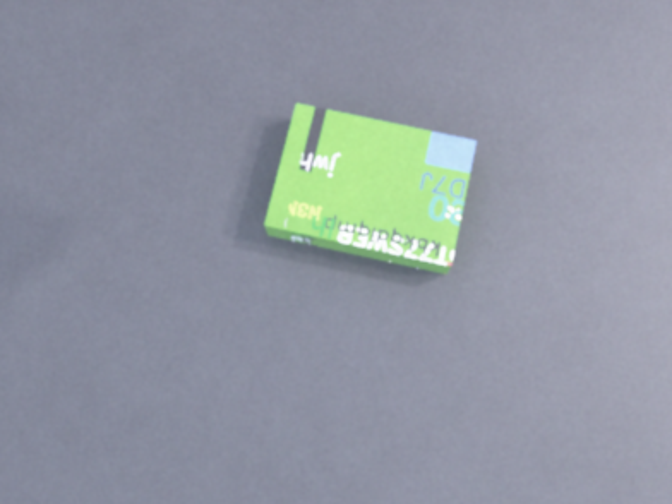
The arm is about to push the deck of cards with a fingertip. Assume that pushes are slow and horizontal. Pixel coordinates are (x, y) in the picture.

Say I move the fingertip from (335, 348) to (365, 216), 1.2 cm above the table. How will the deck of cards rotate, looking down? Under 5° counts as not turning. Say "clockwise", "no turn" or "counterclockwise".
no turn
